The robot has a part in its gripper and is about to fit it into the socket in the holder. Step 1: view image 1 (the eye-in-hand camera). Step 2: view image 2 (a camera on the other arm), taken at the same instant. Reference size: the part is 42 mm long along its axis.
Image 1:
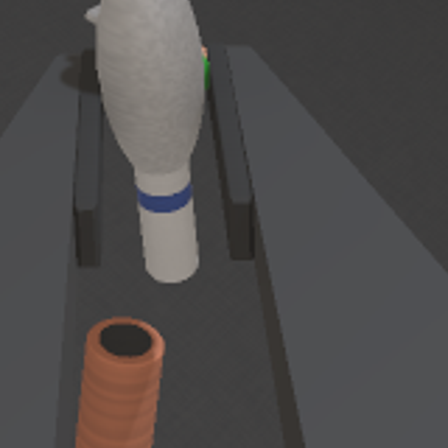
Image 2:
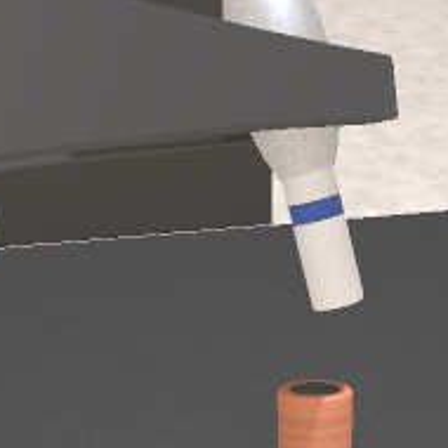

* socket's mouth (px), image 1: (125, 339)
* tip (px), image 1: (172, 264)
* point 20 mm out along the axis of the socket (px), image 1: (141, 202)
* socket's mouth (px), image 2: (314, 388)
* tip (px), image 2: (338, 303)
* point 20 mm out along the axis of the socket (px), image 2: (315, 238)
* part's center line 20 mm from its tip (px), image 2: (300, 146)
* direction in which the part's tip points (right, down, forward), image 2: [0.24, 0.93, 0.27]
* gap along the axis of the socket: 12.2 mm
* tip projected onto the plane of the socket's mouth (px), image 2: (338, 396)
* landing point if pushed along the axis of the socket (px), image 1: (162, 347)
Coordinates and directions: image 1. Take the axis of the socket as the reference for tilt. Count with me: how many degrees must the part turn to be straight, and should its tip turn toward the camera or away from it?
9 degrees, toward the camera.
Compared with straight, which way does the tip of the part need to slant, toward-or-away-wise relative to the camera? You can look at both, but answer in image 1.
Toward the camera
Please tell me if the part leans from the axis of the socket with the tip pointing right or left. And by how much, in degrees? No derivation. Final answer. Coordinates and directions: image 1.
11° right
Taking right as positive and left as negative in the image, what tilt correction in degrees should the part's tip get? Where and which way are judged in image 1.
-11°
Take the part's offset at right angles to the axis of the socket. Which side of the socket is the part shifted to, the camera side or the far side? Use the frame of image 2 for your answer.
The camera side, 3.7 mm.
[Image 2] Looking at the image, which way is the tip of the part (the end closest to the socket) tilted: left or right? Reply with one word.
right
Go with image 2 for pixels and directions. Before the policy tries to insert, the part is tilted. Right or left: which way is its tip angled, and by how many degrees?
Right, 14 degrees
